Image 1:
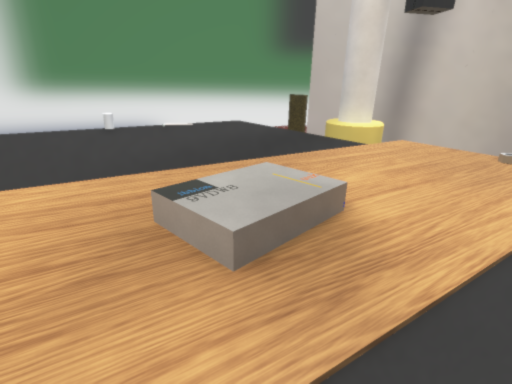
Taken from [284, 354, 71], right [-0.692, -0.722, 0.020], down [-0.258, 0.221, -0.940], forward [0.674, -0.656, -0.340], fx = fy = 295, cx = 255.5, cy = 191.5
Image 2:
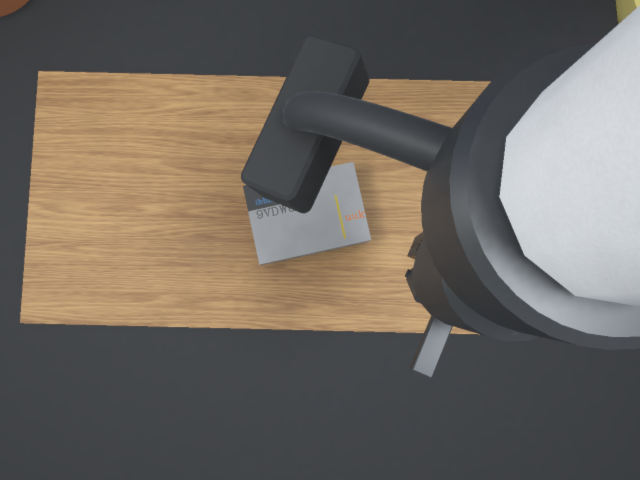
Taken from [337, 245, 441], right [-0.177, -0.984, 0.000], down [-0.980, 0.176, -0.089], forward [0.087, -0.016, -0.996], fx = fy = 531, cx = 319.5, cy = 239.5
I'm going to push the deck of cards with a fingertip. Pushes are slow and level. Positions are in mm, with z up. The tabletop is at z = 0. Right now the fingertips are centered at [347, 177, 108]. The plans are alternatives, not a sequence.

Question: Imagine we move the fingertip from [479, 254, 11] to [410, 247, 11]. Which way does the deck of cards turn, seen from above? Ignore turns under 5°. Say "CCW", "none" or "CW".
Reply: none

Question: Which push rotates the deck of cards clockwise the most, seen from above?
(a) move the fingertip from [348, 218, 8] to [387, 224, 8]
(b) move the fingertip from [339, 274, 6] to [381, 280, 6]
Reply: (b)

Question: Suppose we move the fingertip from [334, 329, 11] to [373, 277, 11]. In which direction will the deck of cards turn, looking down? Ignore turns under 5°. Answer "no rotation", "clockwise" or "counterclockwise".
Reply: no rotation

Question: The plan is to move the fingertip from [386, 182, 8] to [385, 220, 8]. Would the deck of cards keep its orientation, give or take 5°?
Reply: No.

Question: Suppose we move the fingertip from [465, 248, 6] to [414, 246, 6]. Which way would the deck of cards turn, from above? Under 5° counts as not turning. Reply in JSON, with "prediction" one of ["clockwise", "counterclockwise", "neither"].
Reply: {"prediction": "neither"}

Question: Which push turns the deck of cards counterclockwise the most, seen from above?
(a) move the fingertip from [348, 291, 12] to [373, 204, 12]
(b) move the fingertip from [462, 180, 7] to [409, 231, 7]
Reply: (a)
